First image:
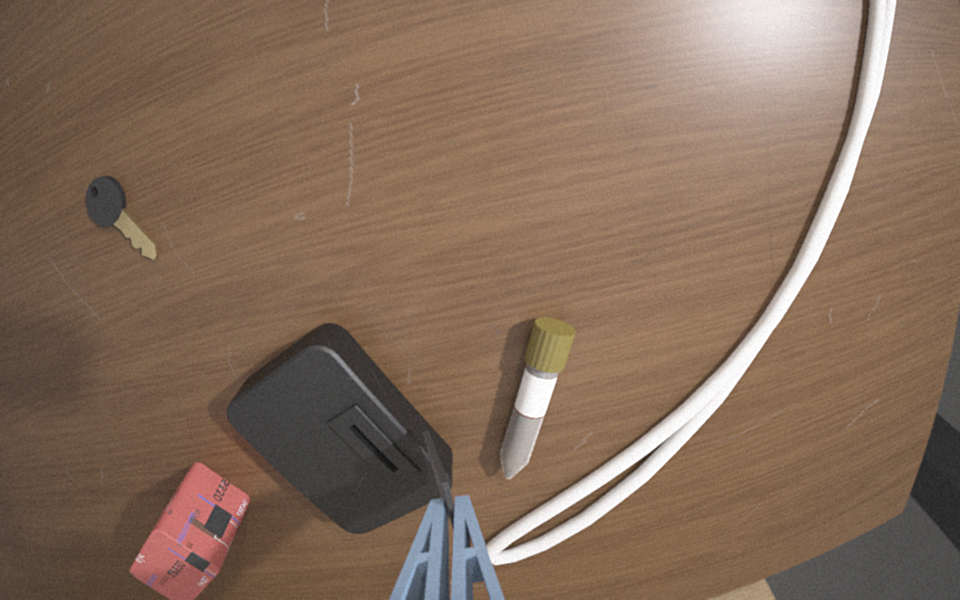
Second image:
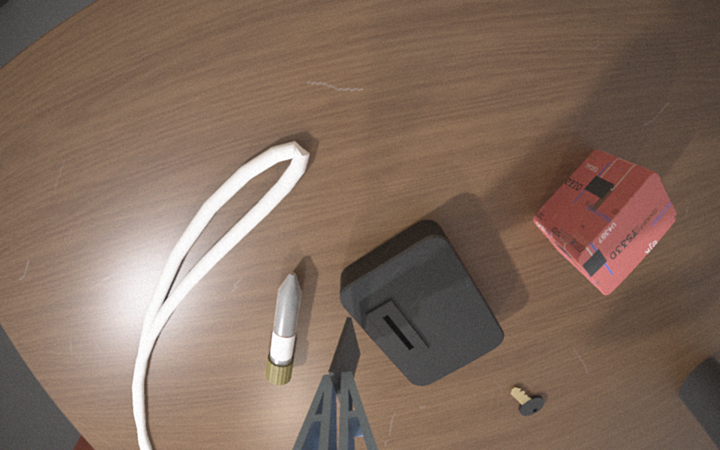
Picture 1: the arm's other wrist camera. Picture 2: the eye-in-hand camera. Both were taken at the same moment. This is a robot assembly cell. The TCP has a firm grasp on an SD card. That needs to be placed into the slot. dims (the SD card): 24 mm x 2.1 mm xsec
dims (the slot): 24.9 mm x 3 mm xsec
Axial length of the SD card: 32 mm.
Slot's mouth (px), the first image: (374, 449)
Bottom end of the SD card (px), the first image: (433, 459)
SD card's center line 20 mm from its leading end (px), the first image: (445, 491)
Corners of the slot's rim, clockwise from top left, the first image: (348, 427), (354, 423), (399, 469), (393, 472)
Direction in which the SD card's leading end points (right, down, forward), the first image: [-0.27, -0.24, 0.93]
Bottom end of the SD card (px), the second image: (354, 336)
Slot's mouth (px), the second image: (398, 333)
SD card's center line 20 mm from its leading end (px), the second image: (344, 368)
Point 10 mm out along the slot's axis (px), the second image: (401, 346)
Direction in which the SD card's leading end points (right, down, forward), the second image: [0.20, -0.48, 0.85]
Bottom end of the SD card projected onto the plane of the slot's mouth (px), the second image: (353, 331)
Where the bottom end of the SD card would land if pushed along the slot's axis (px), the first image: (433, 453)
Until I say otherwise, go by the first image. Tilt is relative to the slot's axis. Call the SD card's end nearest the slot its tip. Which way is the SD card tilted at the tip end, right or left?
Left
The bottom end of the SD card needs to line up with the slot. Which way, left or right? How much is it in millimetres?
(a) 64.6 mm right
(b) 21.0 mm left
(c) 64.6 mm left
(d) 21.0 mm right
b
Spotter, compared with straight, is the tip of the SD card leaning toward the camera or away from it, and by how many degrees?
Away from the camera, 10°
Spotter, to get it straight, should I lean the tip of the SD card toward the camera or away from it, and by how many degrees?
Toward the camera, 10°
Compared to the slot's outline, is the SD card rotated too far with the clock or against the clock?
with
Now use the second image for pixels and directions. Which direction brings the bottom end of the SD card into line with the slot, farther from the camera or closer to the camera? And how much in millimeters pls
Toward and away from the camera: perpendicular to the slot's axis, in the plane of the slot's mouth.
4.1 mm farther
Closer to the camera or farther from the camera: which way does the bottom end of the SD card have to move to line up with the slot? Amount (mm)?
4.1 mm farther
